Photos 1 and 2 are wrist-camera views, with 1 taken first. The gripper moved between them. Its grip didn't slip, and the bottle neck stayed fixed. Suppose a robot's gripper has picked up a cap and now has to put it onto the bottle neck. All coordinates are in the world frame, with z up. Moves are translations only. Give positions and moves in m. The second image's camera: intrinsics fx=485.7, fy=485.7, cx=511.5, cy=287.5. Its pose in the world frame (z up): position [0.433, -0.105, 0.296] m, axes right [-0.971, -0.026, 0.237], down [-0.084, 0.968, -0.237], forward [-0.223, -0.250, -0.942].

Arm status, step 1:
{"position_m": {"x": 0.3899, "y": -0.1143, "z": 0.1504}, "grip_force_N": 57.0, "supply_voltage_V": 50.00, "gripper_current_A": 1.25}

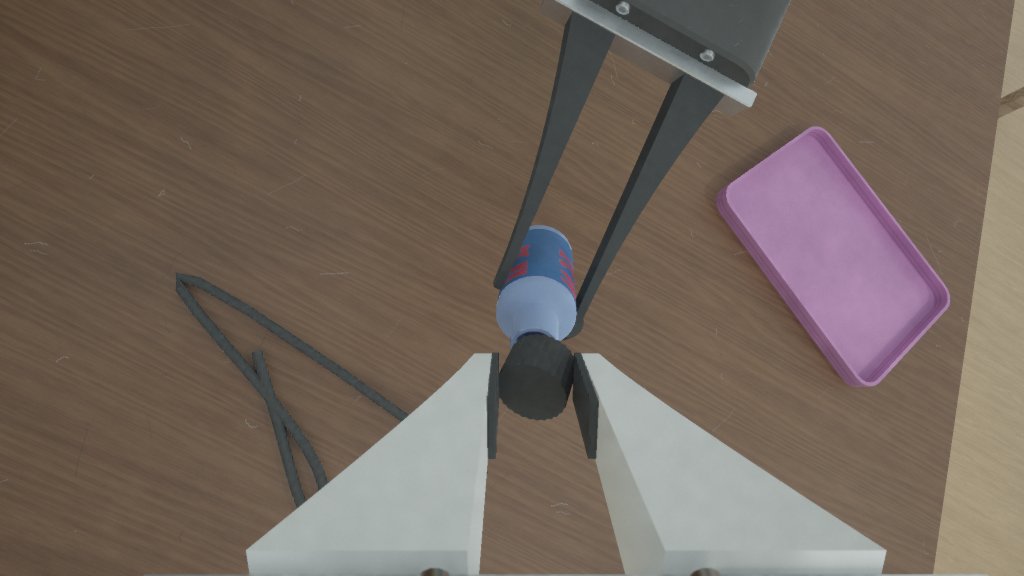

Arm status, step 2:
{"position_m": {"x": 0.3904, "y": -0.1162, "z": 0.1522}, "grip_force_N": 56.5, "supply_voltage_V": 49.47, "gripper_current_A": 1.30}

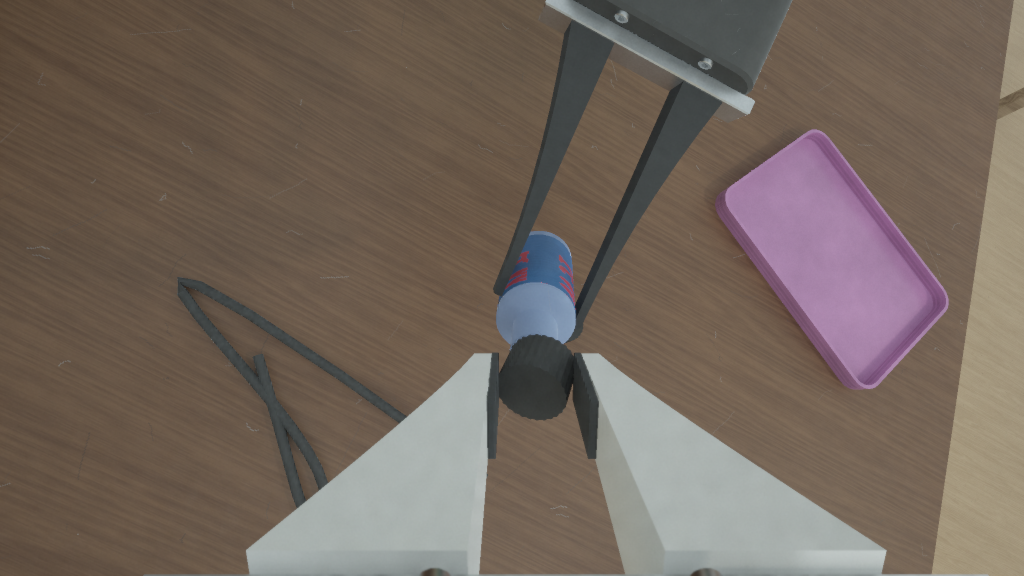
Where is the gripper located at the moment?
{"x": 0.3904, "y": -0.1162, "z": 0.1522}
